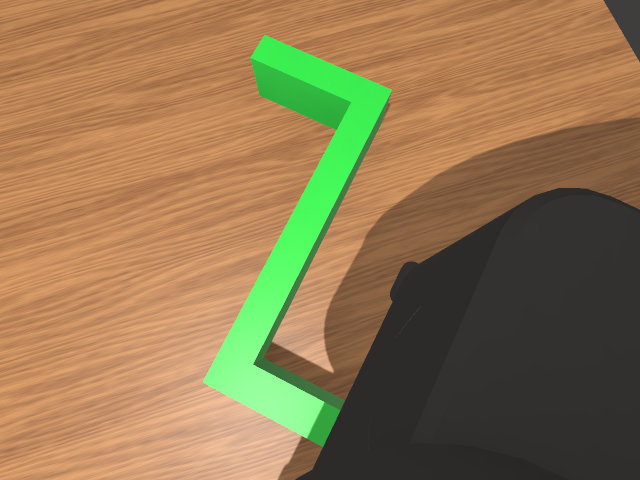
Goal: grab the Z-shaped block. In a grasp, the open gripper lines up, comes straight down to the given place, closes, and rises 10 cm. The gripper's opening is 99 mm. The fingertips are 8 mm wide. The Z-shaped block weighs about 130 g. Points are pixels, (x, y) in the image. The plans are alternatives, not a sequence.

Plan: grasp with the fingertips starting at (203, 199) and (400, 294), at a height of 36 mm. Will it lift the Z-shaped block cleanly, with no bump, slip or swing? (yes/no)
no

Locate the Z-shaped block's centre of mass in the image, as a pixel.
(307, 231)

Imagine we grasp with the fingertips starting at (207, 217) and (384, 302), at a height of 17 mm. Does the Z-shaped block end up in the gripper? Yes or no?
Yes

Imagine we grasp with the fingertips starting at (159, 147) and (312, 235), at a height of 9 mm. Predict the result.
A finger hits the Z-shaped block on the way in.
